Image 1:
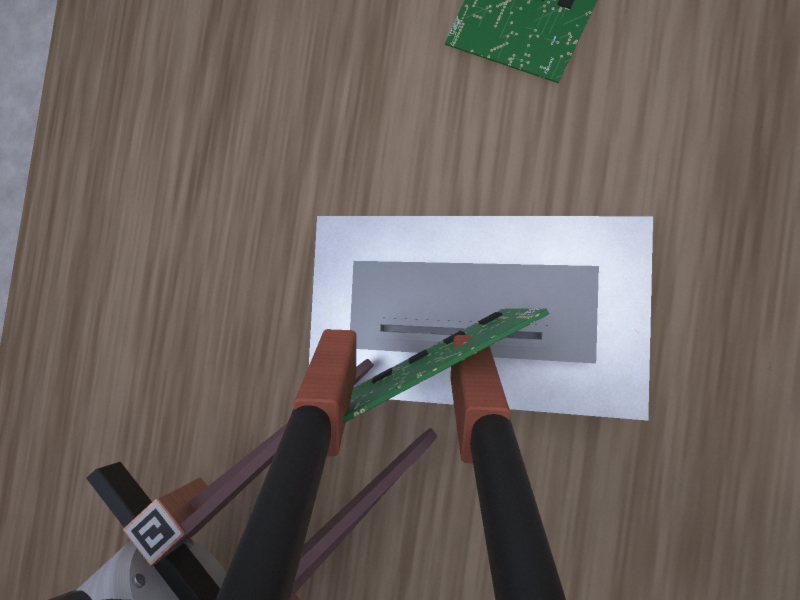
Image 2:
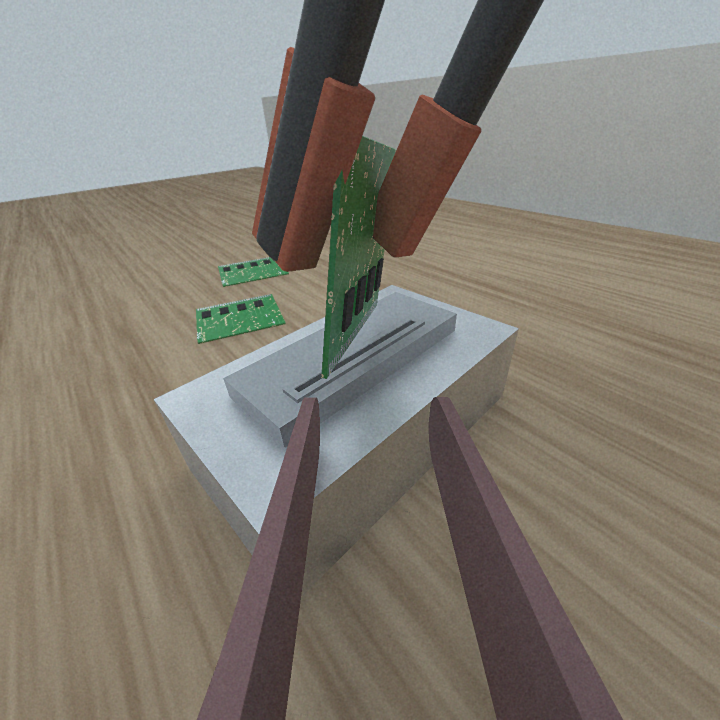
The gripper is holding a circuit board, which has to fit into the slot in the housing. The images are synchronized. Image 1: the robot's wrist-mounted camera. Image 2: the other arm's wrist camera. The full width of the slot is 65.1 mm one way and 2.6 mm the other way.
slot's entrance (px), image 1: (458, 331)
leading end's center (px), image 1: (428, 350)
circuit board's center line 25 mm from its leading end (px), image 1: (431, 357)
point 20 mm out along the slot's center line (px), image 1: (453, 332)
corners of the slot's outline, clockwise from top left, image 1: (381, 324), (541, 332), (540, 339), (380, 331)
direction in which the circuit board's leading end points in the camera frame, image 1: [0.01, 0.02, 1.00]
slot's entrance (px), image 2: (362, 351)
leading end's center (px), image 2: (355, 334)
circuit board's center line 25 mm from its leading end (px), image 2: (363, 262)
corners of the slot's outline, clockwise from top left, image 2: (294, 388), (410, 319), (415, 321), (299, 391)
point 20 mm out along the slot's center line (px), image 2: (359, 306)
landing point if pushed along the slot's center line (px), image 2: (357, 369)
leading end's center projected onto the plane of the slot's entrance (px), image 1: (433, 348)
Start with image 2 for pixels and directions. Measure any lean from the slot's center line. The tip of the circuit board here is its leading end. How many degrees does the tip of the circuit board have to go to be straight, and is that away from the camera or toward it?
6°, away from the camera
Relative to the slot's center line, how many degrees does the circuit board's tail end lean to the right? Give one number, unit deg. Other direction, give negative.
9
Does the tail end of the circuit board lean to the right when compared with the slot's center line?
yes
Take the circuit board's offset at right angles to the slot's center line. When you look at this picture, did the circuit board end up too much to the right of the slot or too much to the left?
left
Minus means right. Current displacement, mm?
2.3 mm
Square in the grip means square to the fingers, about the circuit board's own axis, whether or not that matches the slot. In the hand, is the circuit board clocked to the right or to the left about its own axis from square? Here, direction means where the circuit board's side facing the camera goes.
right
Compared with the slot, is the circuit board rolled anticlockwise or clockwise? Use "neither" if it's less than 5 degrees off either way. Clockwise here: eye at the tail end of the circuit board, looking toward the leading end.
anticlockwise
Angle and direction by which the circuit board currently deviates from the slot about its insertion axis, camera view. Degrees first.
31° counterclockwise
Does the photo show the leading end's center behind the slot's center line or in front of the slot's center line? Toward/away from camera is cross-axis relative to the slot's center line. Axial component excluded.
in front
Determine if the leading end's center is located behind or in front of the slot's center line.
in front
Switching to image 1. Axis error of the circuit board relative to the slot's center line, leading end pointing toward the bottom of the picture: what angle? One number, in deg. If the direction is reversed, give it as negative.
-2
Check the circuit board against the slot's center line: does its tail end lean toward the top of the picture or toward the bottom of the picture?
down
